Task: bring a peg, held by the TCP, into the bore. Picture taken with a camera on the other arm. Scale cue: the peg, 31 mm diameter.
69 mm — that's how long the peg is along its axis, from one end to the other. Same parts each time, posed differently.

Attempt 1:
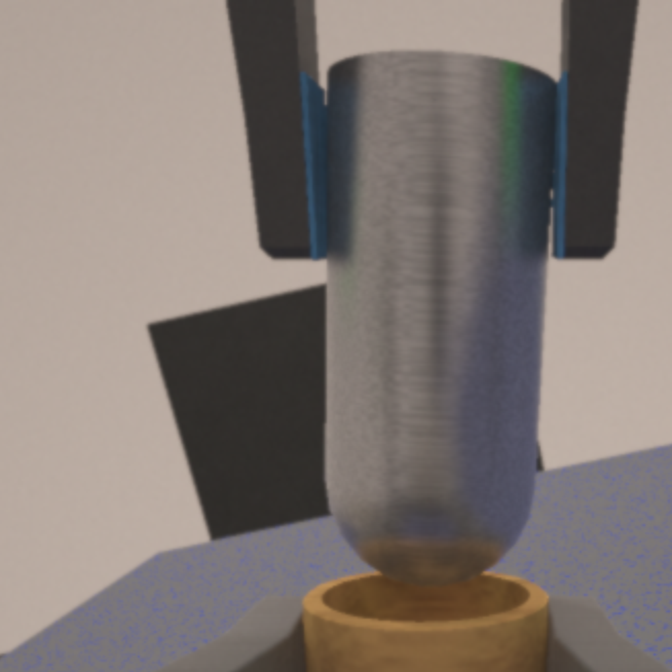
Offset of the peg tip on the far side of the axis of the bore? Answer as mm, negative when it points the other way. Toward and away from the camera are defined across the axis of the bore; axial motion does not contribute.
3.2

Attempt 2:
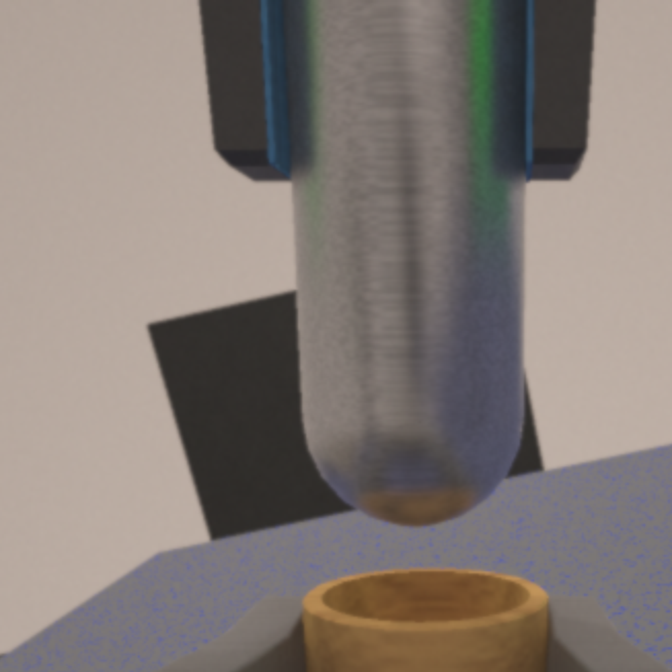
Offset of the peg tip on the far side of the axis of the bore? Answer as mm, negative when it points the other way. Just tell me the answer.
-1.6
